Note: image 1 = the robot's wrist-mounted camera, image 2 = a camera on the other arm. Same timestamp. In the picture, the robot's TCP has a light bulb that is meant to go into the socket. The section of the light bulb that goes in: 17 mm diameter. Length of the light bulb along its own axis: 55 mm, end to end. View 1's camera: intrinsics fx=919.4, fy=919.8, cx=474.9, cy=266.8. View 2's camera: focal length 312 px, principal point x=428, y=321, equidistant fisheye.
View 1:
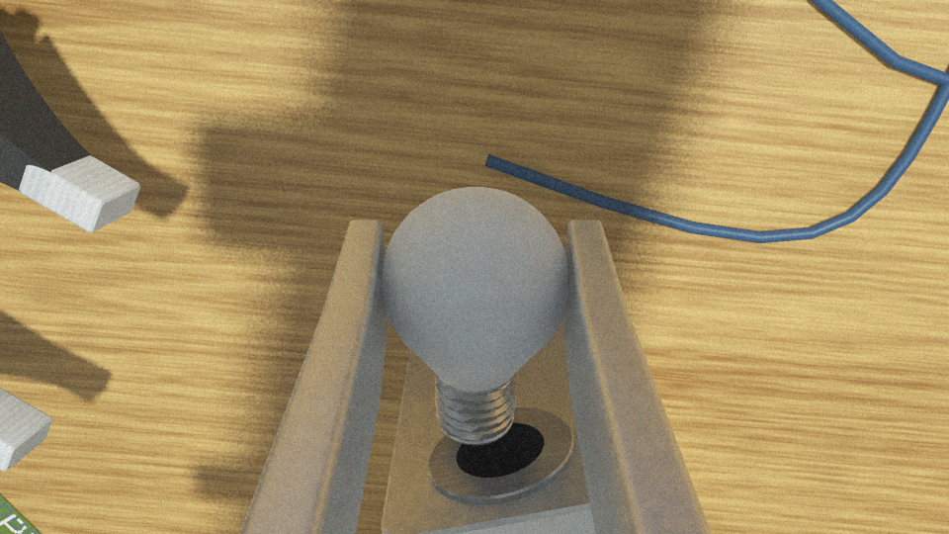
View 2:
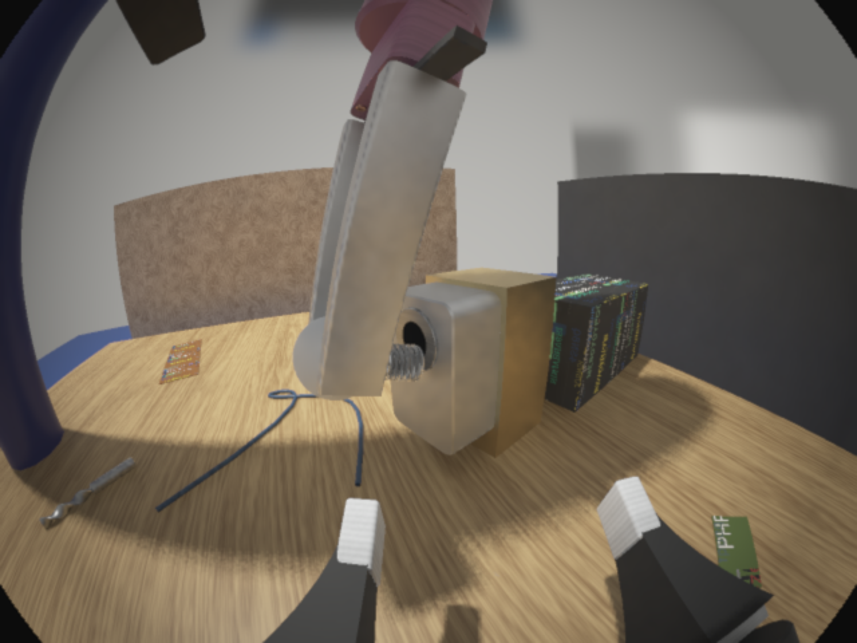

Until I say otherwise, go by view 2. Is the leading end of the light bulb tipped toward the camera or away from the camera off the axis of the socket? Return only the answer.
toward
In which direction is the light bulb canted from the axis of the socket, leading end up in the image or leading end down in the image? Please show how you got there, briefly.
Leading end at x=416, y=363
50 mm back along its center line: x=305, y=355
If it were straight, that would be at x=313, y=399
The difference has a component of 44.3 px up in the image
At about 2.56 px/mm, that's 44.3 / 2.56 = 17.3 mm
Its tail end leans asin(17.3 / 50) = 20° that way, so its leading end points down in the image
Answer: down
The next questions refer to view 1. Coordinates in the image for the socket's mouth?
x=499, y=449
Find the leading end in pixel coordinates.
x=475, y=416
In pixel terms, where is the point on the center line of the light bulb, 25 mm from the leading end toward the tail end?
x=475, y=331
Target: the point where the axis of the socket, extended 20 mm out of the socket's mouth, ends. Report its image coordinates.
x=477, y=365
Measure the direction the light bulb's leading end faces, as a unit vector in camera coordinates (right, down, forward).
[0.00, 0.77, 0.64]
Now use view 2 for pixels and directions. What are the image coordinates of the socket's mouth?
x=413, y=340
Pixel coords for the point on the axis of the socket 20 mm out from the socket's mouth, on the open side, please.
x=377, y=351
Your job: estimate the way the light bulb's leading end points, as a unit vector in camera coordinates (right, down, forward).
[0.86, 0.11, 0.49]
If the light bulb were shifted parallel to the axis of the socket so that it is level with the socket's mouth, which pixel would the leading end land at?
x=420, y=361
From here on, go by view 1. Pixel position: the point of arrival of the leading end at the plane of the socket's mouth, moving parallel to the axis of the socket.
x=478, y=427
